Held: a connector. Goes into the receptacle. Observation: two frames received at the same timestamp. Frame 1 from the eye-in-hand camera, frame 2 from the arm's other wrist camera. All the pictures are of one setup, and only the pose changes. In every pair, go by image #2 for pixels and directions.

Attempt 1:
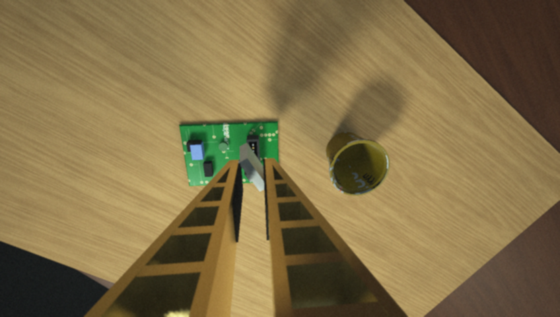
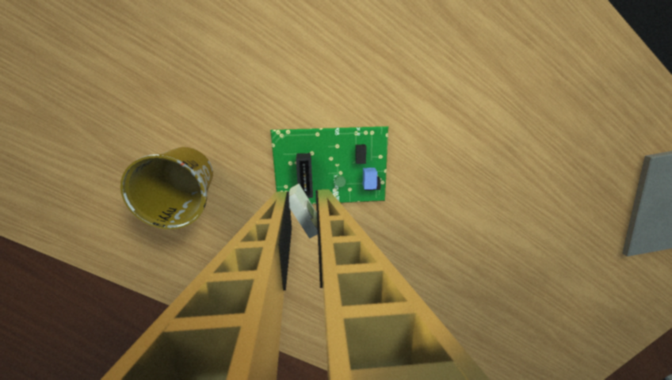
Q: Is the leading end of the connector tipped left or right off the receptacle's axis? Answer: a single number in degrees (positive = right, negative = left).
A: 3
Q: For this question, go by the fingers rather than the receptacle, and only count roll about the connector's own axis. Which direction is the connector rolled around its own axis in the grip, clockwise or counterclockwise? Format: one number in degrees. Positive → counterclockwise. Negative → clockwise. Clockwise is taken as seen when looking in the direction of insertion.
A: 28
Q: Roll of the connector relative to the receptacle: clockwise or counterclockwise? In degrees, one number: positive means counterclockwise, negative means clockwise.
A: 28
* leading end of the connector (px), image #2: [305, 202]
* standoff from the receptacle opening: 16 mm

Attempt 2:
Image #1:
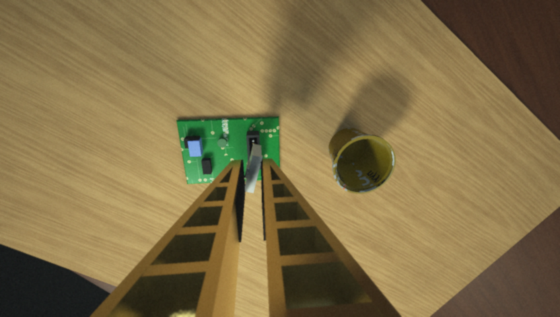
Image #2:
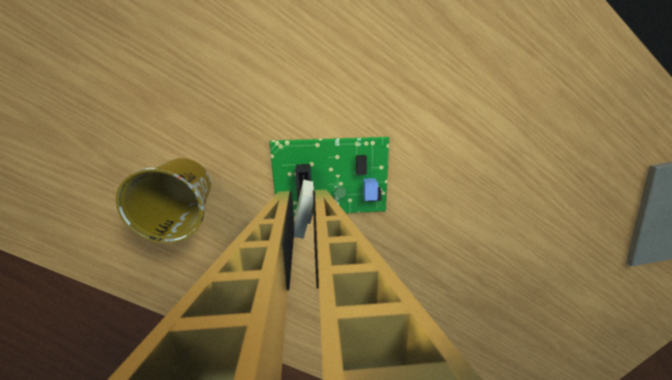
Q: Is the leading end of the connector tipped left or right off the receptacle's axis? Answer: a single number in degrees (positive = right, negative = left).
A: 0
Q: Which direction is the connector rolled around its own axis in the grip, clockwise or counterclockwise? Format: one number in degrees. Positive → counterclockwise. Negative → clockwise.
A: -16
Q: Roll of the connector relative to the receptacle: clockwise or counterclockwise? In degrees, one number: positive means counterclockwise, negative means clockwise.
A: -16
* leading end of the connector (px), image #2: [303, 198]
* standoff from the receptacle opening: 11 mm

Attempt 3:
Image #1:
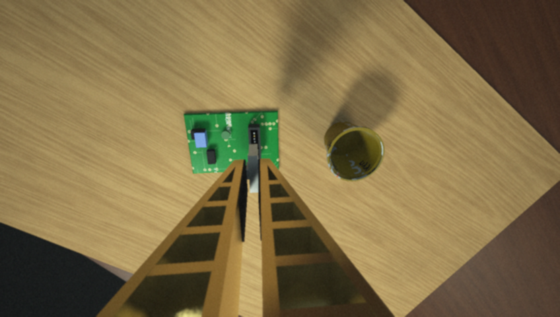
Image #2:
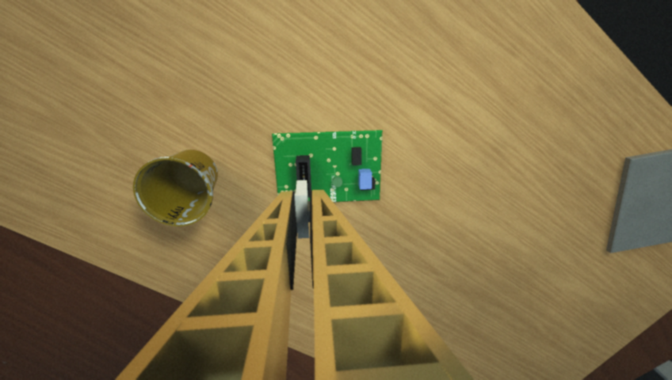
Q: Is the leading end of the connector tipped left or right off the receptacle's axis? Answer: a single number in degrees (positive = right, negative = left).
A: 0
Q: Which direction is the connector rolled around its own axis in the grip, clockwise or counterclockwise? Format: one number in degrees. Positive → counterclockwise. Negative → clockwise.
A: 0
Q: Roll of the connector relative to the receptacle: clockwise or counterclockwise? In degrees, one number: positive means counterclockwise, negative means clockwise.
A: 0
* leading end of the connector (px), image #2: [303, 198]
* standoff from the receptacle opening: 26 mm

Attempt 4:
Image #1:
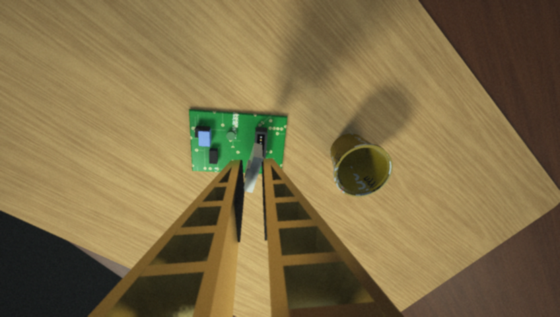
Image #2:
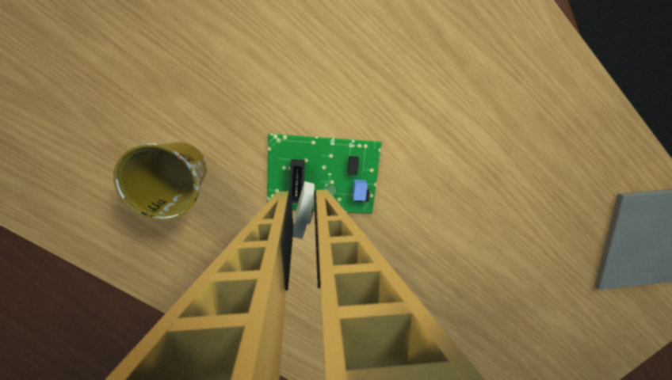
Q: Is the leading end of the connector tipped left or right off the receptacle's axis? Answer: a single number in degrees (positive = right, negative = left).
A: 0
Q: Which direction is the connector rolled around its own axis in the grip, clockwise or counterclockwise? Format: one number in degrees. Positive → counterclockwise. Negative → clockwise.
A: -19
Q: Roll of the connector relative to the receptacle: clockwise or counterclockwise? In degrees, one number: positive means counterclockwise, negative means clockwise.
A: -13
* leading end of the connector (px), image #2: [303, 200]
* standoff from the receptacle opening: 19 mm

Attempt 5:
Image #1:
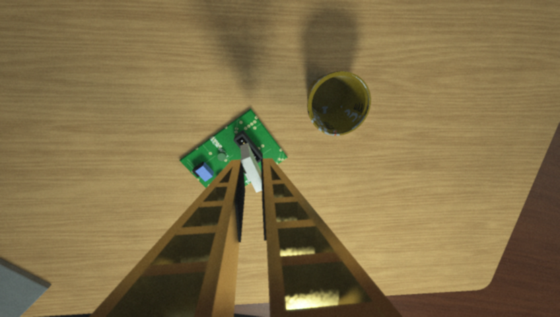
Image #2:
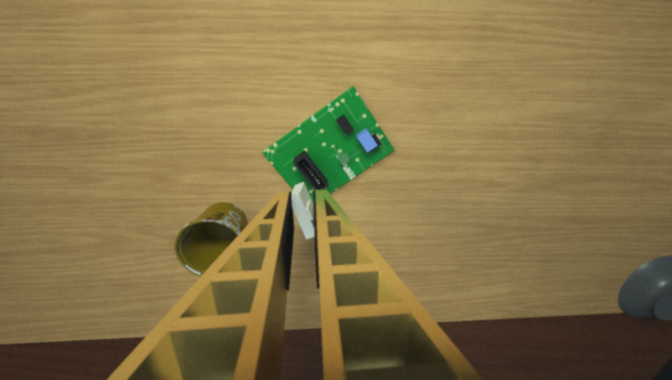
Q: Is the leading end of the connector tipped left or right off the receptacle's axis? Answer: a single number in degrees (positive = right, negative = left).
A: 5
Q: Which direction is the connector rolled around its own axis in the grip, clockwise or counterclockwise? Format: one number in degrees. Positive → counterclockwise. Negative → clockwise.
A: 19
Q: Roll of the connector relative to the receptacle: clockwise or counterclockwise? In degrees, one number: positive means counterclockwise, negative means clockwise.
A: -15
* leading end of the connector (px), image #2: [307, 201]
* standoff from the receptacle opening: 24 mm

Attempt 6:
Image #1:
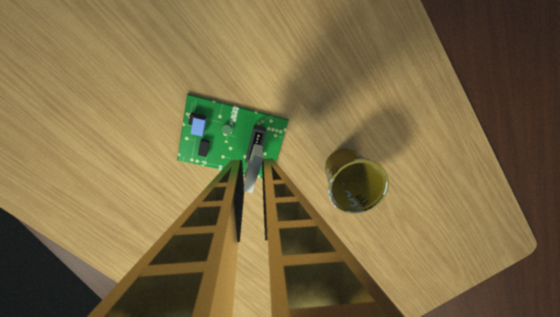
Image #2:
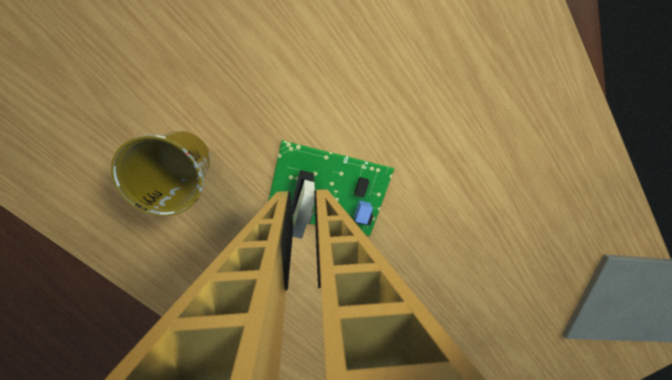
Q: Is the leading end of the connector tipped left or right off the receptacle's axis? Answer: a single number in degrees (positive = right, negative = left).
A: 0
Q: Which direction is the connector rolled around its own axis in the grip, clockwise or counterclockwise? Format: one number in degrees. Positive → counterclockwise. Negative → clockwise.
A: -19
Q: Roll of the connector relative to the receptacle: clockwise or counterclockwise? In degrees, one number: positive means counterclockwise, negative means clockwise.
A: -3
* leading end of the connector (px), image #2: [303, 198]
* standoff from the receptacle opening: 10 mm
